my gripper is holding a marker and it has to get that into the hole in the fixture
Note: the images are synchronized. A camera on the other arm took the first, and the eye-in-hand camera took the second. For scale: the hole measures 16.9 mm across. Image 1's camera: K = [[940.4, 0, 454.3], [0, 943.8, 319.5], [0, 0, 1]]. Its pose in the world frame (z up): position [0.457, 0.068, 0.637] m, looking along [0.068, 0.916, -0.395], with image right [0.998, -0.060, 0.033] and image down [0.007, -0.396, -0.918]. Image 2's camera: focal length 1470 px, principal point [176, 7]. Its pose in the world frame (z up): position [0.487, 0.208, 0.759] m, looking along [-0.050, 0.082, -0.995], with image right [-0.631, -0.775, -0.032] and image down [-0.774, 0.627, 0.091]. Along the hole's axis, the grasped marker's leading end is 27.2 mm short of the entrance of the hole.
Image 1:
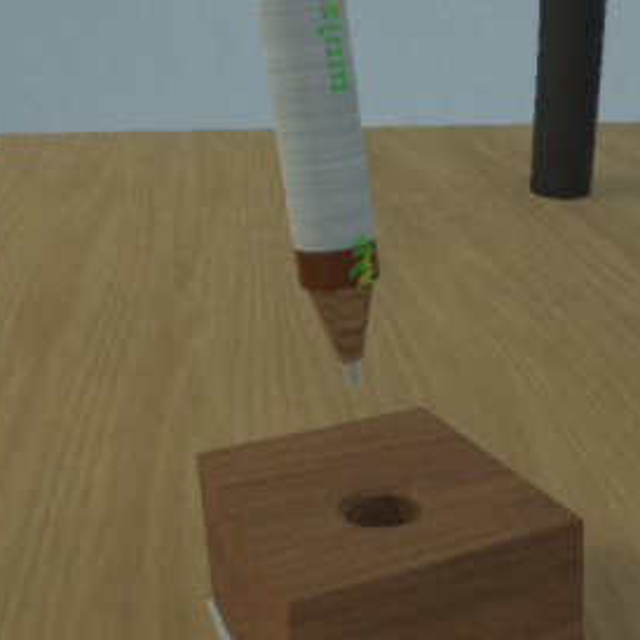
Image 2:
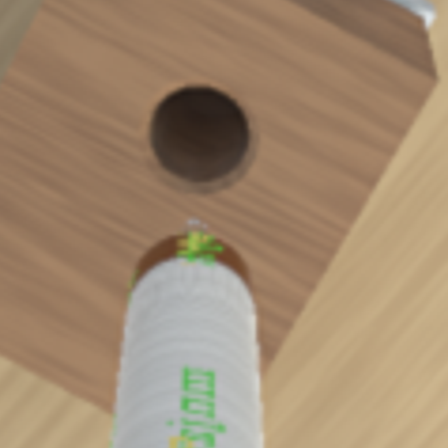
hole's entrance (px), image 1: [383, 505]
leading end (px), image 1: [354, 384]
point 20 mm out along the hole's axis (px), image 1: [378, 417]
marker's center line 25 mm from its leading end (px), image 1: [338, 269]
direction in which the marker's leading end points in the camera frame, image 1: [0.10, 0.94, 0.32]
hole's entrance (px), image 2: [198, 137]
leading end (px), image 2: [193, 223]
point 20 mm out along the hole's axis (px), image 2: [185, 179]
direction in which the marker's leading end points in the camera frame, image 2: [0.02, -0.24, 0.97]
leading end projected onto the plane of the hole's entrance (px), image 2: [210, 161]
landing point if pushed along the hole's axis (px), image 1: [363, 504]

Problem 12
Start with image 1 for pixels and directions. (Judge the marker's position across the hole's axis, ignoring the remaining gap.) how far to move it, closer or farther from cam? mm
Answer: closer, 1.3 mm

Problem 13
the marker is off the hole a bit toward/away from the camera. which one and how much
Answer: away, 1.3 mm

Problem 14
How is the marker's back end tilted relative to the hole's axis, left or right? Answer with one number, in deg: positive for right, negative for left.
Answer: -4

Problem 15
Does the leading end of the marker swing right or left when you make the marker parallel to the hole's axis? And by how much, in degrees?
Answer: left, 4°

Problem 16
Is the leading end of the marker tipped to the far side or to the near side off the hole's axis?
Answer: far side

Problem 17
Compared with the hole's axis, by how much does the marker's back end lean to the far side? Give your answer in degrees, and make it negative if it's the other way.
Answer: -3

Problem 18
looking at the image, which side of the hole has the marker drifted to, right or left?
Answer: left

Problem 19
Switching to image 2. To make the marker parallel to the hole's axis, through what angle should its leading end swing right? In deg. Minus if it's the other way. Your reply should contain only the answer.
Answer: +5
